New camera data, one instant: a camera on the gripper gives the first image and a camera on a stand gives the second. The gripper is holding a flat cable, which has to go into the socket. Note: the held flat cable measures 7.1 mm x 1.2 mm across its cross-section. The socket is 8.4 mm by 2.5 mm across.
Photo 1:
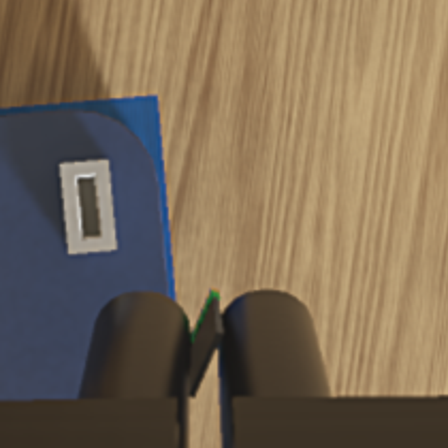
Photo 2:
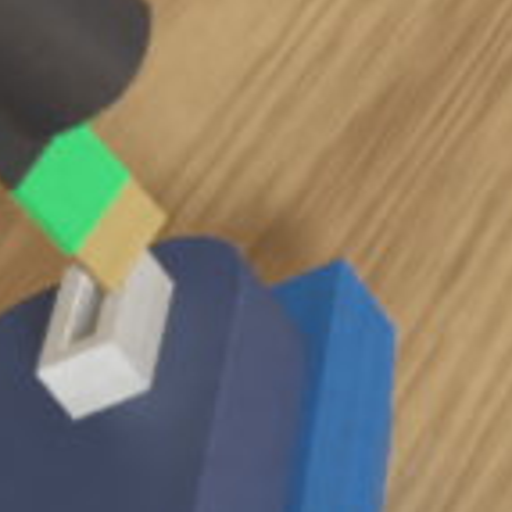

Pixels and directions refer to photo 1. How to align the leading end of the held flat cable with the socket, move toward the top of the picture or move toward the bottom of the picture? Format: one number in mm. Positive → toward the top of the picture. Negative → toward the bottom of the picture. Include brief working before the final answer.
Tip at [204, 312], socket at [88, 207]
Gap along the axis ≈ 10.6 mm
Pushed straight in, it lands at [198, 302]
Its miss has a component of 96.3 px toward the bottom of the picture
Scale that way ≈ 7.1 px/mm
Offset = 96.3 / 7.1 = 13.6 mm
Answer: 13.6
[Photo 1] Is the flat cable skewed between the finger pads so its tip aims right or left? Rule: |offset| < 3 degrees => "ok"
ok
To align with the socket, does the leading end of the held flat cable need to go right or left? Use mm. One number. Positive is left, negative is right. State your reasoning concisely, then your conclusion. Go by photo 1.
Tip at [204, 312], socket at [88, 207]
Gap along the axis ≈ 10.6 mm
Pushed straight in, it lands at [198, 302]
Its miss has a component of 109.6 px right
Scale that way ≈ 7.12 px/mm
Offset = 109.6 / 7.12 = 15.4 mm
Answer: 15.4
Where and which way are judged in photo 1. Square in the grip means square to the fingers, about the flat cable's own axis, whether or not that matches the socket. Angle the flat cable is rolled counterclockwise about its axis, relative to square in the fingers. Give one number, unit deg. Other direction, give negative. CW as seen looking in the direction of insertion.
-24
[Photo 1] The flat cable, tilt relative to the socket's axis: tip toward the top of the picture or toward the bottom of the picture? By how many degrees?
0 degrees
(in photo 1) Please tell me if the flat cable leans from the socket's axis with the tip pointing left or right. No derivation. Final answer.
right
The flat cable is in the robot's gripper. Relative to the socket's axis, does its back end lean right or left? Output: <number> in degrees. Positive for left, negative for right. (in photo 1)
5
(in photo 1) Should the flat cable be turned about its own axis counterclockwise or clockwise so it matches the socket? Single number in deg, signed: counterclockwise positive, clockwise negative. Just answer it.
28
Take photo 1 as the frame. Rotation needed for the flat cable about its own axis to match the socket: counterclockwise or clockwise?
counterclockwise
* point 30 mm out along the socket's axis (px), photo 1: [85, 218]
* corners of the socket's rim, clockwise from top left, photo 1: [76, 177], [94, 176], [100, 236], [82, 237]
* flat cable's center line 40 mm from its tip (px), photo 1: [205, 364]
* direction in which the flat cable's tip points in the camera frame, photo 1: [0.01, -0.08, 1.00]
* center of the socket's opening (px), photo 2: [87, 304]
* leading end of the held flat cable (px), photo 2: [135, 256]
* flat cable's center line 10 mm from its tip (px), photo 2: [41, 152]
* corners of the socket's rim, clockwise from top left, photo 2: [83, 276], [110, 264], [92, 333], [64, 345]
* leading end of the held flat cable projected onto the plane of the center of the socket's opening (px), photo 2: [221, 365]
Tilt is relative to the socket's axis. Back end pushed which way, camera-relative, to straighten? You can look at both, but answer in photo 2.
Toward the camera.
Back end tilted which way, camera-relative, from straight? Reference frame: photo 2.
Away from the camera.
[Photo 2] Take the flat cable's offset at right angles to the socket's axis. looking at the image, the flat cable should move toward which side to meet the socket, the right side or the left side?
the left side
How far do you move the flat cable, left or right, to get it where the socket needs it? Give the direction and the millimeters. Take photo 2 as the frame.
4.7 mm left
